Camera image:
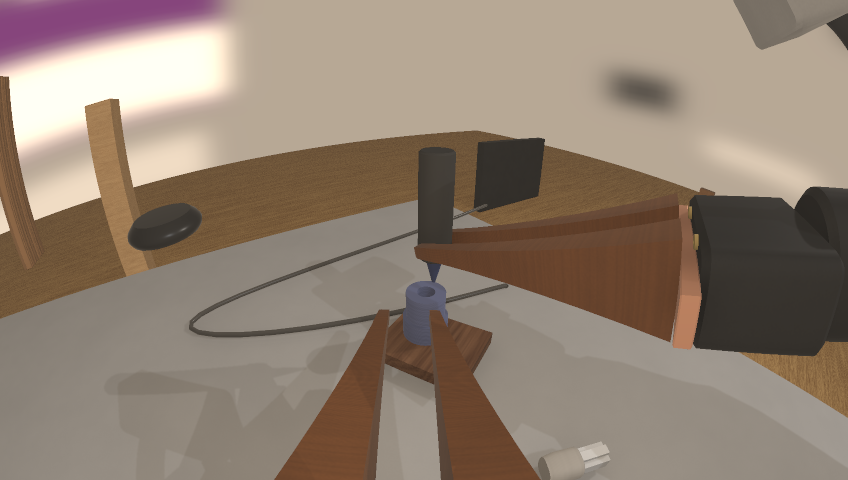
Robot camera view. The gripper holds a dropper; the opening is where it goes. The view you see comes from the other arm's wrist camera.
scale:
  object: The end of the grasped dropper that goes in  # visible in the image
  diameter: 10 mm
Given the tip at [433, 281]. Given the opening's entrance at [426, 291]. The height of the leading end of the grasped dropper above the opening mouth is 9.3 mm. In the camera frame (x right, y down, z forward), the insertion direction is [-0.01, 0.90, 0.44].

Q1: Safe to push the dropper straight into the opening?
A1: Not yet. Shift the dropper 4.1 mm to the left and 3.2 mm further from the camera. Then slide it straight in.

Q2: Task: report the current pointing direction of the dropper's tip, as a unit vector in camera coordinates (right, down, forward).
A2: [-0.01, 0.90, 0.44]

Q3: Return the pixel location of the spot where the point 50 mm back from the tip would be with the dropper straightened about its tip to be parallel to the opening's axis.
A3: [436, 195]
